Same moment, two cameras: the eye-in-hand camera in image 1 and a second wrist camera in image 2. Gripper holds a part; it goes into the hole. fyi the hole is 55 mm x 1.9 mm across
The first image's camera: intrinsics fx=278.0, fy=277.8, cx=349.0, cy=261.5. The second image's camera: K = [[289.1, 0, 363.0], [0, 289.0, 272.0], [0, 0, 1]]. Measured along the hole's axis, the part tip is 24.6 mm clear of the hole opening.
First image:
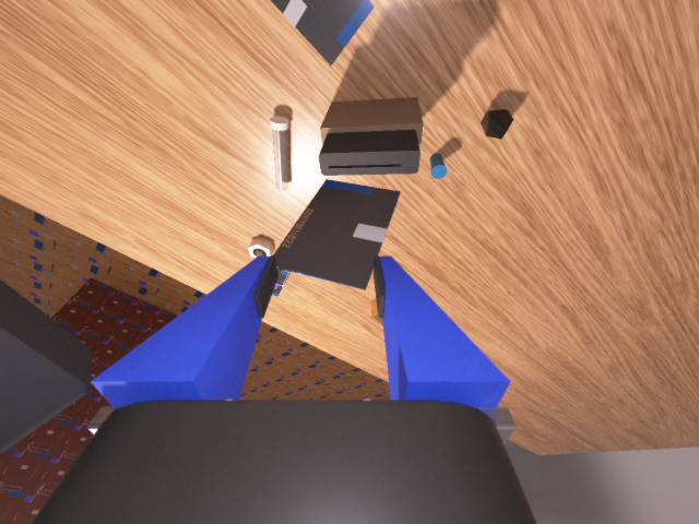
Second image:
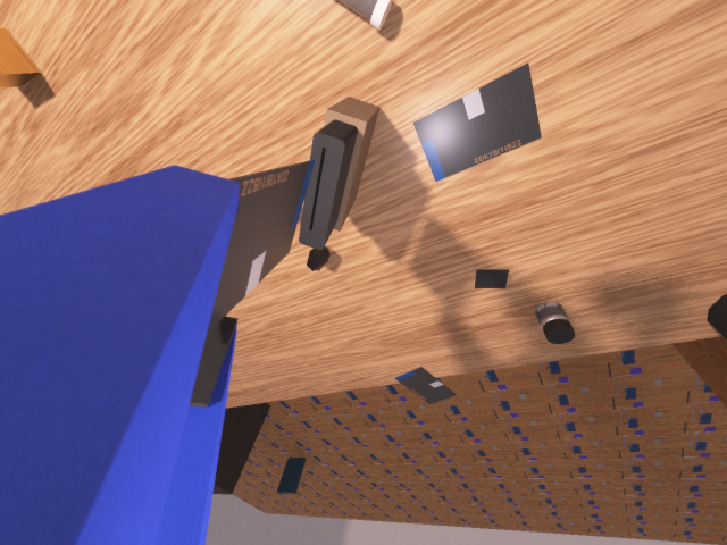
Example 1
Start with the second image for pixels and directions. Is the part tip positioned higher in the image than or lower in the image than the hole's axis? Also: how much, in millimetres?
higher, 0.3 mm
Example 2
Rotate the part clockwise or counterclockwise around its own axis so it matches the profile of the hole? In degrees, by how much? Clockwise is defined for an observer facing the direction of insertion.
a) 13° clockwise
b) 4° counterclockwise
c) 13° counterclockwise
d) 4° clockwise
b
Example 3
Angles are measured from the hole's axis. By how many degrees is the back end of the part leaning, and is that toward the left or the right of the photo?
2°, toward the right.
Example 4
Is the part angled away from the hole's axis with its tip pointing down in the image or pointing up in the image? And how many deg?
down, 12°
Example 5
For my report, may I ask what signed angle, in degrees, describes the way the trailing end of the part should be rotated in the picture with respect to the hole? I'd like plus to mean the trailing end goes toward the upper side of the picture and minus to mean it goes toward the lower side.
-12°
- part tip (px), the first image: (362, 185)
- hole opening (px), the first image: (364, 166)
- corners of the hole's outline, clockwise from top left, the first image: (329, 166), (400, 164), (400, 166), (329, 168)
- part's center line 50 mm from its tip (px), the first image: (338, 231)
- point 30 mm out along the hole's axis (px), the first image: (361, 187)
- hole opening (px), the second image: (316, 193)
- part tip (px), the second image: (300, 209)
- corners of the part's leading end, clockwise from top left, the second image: (312, 162), (314, 163), (289, 250), (288, 250)
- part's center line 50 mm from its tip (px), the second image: (258, 238)
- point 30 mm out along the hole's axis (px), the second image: (299, 214)
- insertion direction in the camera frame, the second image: [0.17, -0.60, 0.78]
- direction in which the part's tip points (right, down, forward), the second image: [0.13, -0.42, 0.90]
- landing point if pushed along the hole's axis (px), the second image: (314, 192)
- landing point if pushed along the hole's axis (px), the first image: (364, 168)
